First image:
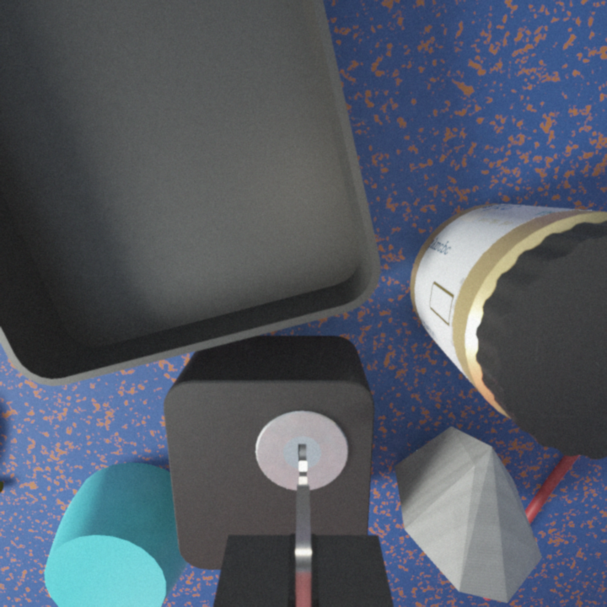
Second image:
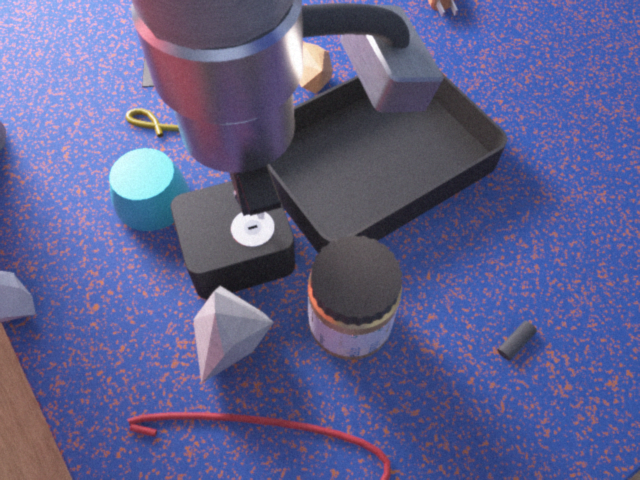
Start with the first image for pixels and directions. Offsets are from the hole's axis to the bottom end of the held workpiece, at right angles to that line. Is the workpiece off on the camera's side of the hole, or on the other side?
the camera's side

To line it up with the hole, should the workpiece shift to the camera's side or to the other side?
the other side

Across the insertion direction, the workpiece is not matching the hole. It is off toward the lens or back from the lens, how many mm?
Toward the lens, 8 mm.

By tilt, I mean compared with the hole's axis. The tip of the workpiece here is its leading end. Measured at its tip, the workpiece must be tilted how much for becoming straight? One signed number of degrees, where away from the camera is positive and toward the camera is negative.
+9°

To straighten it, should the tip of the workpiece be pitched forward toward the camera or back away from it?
The tip should be pitched back away from the camera.

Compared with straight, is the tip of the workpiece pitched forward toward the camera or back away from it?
The tip is pitched forward toward the camera.
